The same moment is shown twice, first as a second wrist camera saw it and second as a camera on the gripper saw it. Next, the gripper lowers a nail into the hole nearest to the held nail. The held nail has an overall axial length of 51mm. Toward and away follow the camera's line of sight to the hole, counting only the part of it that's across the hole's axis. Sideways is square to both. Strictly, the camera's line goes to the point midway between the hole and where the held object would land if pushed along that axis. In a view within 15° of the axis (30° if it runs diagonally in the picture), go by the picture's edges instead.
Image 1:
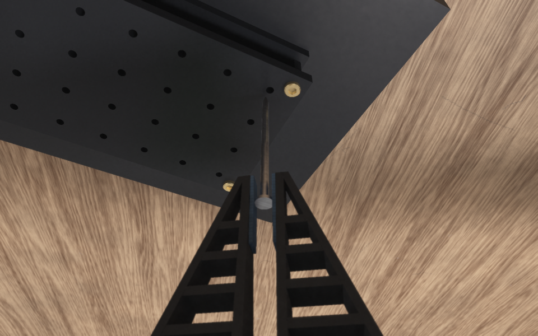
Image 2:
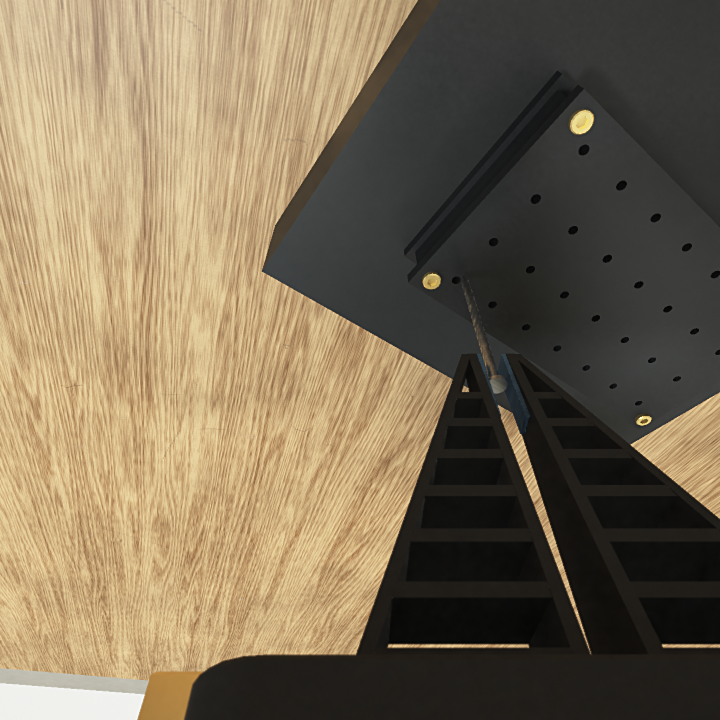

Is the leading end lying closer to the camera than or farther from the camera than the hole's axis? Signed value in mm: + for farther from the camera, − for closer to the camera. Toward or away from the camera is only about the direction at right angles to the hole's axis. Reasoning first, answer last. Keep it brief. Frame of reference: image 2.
Image 2: leading end at (463, 276), hole at (456, 280)
Image 1: leading end at (265, 97), hole at (269, 90)
Let g be the gap along the axis, d the offset away from image 2's camera, and s the offset to the right in image 2
s ≈ 2.6 mm
In image 2 it looks -0.5 mm out along the axis: 0.56 g + 0.83 d - 0.01 s = -0.5
In image 1 it looks 2.6 mm out along the axis: 0.58 g - 0.71 d + 0.41 s = 2.6
Solving: g = 1.1 mm, d = -1.3 mm
So: -1.3

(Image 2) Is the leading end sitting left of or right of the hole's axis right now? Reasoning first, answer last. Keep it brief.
Leading end at (463, 276), hole at (456, 280)
Gap along the axis ≈ 1.0 mm
Pushed straight in, it lands at (462, 274)
Its miss has a component of 8.0 px right
Scale that way ≈ 3.1 px/mm
Offset = 8.0 / 3.1 = 2.6 mm
So: right
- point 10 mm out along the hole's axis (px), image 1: (269, 106)
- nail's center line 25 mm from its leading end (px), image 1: (265, 141)
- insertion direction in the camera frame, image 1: [0.01, -0.71, 0.71]
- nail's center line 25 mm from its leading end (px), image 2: (477, 322)
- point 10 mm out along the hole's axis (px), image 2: (460, 297)
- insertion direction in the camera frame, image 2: [0.00, -0.66, 0.75]
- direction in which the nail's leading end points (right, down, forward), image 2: [0.00, -0.66, 0.75]
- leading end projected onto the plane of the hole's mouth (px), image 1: (265, 95)

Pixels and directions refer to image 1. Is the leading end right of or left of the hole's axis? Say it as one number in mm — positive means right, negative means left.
-1.6

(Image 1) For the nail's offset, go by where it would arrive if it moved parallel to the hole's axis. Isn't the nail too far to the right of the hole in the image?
No
